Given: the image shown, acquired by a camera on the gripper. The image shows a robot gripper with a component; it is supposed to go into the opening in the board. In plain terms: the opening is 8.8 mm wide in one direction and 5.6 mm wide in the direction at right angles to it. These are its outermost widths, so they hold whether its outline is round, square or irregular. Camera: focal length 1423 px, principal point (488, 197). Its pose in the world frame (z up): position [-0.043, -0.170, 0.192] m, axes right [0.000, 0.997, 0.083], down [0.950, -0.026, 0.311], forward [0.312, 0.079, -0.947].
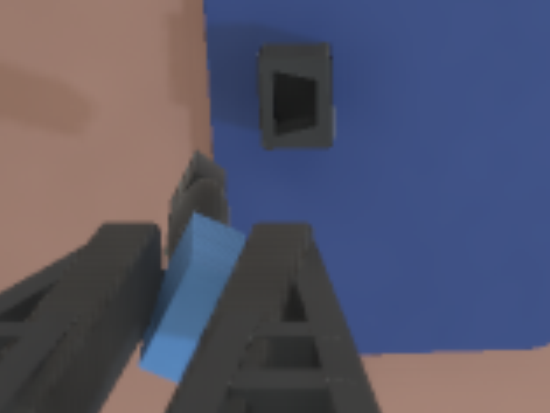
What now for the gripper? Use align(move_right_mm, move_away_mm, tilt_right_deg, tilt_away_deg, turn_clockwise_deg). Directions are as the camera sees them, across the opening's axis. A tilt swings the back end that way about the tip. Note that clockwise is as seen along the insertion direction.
align(9.0, -12.3, -5, 1, -28)
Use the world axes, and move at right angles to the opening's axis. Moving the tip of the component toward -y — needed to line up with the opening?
no
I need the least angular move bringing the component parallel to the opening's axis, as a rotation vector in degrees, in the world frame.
[5, 0, 0]
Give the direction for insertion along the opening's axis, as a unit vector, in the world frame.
[0.00, 0.00, -1.00]
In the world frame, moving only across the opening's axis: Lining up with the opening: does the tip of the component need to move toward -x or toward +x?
-x
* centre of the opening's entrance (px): (295, 103)
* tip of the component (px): (200, 181)
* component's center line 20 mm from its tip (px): (197, 232)
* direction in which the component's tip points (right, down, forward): [-0.17, -0.31, 0.94]
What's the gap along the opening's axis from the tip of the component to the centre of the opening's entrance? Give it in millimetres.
Can't tell exactly when looking along the axis: roughly 0 to 19 mm. A side view would help.
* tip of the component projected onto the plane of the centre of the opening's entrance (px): (203, 171)
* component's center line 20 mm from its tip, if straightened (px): (181, 233)
